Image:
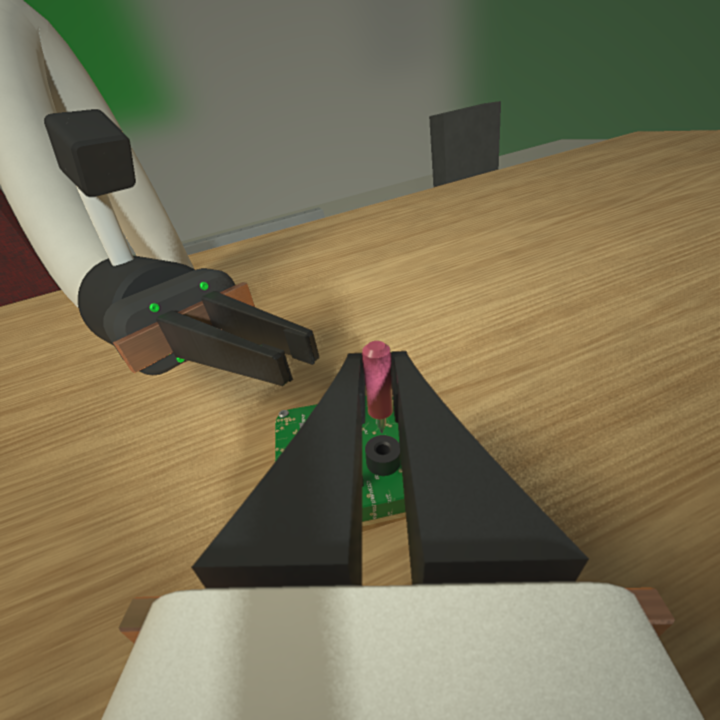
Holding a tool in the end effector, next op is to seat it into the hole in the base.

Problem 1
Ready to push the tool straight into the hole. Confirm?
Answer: No. Tilt the tool's back end 2.7° away from the viewer, pivoting on its tip. Then push it straight in.
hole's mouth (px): (382, 448)
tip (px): (381, 432)
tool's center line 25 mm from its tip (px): (379, 395)
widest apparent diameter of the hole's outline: 14 px
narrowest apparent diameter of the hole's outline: 11 px
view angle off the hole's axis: 41.5°
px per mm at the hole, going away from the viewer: 1.5
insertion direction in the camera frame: [0.06, 0.83, 0.56]
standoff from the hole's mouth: 0.011 m
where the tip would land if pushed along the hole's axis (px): (382, 449)
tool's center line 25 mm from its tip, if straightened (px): (380, 393)
